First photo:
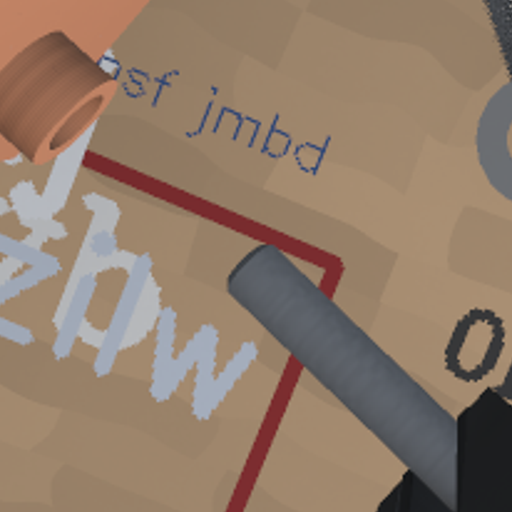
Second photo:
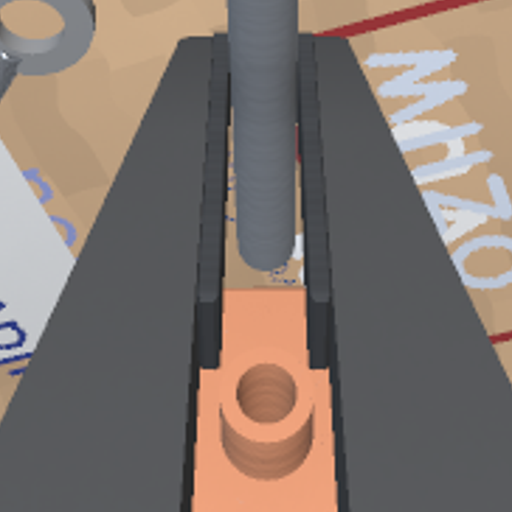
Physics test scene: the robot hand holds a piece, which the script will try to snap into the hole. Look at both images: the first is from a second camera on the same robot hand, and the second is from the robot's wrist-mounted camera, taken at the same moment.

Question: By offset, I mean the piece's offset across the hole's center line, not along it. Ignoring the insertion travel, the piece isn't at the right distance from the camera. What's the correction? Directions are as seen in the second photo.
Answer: Bring it closer to the camera.
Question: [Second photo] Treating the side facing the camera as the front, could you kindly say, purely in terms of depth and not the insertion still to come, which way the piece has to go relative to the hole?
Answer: Toward the front
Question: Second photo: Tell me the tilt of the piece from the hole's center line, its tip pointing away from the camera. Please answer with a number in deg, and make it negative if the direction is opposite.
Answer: 9
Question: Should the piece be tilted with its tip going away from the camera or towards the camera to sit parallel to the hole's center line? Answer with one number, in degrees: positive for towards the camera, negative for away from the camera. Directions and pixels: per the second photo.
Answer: 9
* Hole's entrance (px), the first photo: (76, 122)
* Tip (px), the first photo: (245, 263)
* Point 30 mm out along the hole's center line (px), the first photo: (268, 294)
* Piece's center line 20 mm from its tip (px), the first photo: (365, 378)
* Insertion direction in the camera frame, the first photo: [-0.74, -0.67, -0.03]
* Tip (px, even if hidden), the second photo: (266, 245)
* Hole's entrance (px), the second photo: (266, 392)
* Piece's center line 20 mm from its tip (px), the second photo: (264, 157)
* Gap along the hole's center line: 25.4 mm
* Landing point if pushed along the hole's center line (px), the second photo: (266, 368)
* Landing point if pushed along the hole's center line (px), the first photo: (86, 121)
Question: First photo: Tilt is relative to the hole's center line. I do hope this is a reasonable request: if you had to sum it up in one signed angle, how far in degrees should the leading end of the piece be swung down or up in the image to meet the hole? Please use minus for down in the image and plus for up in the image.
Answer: -2°
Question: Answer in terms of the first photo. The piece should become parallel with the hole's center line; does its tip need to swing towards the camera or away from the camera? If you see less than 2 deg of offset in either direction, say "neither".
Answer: Towards
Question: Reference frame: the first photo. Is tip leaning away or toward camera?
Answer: away
